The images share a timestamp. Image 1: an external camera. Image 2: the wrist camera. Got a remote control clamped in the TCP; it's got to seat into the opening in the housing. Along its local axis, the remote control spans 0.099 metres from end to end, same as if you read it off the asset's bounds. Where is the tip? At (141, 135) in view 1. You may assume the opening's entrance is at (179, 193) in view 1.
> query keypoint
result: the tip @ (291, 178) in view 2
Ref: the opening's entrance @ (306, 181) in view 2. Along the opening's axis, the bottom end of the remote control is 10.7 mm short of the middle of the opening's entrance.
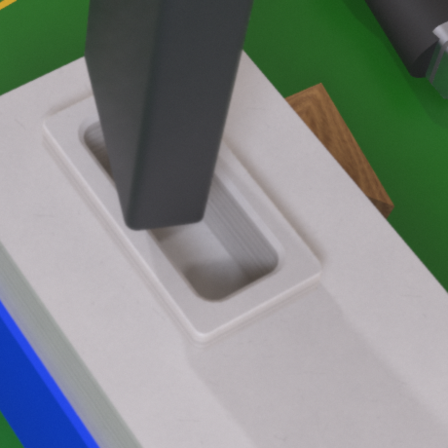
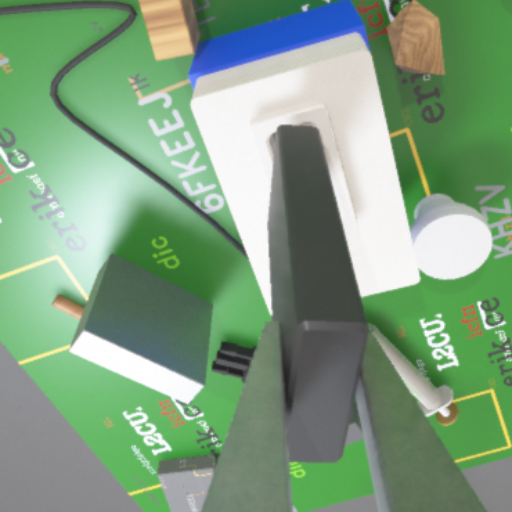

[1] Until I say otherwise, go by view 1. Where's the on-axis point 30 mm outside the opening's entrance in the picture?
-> (196, 98)
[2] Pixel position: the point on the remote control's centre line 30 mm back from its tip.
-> (157, 33)
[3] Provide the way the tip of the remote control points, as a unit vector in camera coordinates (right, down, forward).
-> [-0.04, 0.53, 0.85]
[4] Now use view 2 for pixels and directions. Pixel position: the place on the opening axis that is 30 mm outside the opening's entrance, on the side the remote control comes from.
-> (312, 225)
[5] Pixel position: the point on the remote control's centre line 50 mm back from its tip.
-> (303, 263)
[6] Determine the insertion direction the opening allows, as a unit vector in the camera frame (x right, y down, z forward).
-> [-0.03, -0.48, 0.88]
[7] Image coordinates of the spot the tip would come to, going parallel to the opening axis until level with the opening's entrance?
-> (290, 164)
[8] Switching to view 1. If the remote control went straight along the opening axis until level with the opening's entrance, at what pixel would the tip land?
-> (137, 168)
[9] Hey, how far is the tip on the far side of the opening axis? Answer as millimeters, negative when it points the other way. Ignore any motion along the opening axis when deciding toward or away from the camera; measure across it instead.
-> 4.2
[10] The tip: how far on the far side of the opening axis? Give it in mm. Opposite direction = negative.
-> 4.2
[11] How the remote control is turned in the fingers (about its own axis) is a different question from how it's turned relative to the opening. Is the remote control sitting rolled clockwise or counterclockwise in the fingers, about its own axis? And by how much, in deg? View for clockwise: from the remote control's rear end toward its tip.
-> Clockwise, 7 deg
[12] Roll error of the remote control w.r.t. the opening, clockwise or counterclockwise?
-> Clockwise
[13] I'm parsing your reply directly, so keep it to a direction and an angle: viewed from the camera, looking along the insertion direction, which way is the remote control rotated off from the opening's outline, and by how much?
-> clockwise 21°
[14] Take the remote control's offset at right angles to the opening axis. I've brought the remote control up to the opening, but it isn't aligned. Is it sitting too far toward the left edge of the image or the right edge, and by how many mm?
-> The left edge, 8.6 mm
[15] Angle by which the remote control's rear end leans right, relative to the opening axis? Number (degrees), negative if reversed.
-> 1
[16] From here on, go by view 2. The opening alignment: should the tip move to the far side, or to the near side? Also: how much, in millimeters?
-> Far side, 8.1 mm
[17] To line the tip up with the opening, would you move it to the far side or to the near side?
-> Far side
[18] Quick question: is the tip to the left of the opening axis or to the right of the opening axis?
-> Left
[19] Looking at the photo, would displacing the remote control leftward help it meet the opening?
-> No
